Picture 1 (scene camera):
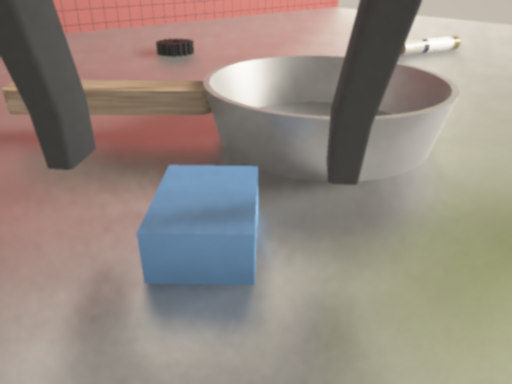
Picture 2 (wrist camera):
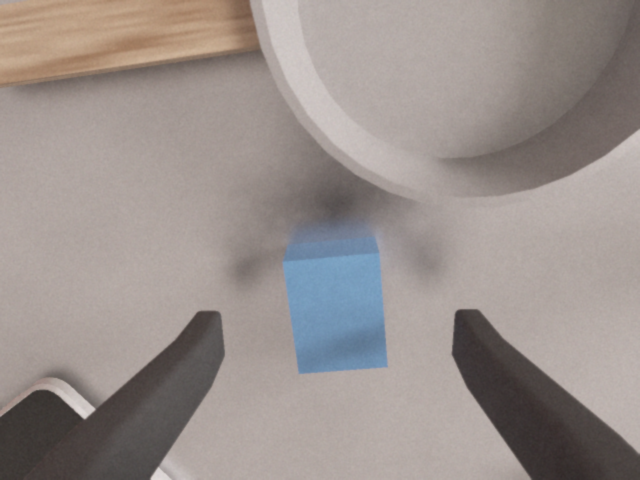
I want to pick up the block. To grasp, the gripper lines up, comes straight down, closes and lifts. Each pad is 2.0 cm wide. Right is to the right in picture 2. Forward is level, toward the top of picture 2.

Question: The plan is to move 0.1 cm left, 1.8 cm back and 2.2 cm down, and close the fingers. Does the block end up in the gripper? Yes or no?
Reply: Yes

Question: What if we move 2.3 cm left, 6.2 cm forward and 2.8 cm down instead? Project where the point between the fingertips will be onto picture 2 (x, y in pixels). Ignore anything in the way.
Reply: (279, 155)

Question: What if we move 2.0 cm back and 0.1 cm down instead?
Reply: (336, 379)

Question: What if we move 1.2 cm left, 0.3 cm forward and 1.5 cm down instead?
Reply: (306, 309)

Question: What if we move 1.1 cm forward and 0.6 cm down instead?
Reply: (337, 300)

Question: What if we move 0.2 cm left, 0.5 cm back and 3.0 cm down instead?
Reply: (331, 310)

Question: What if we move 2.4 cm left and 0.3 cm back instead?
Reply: (273, 341)
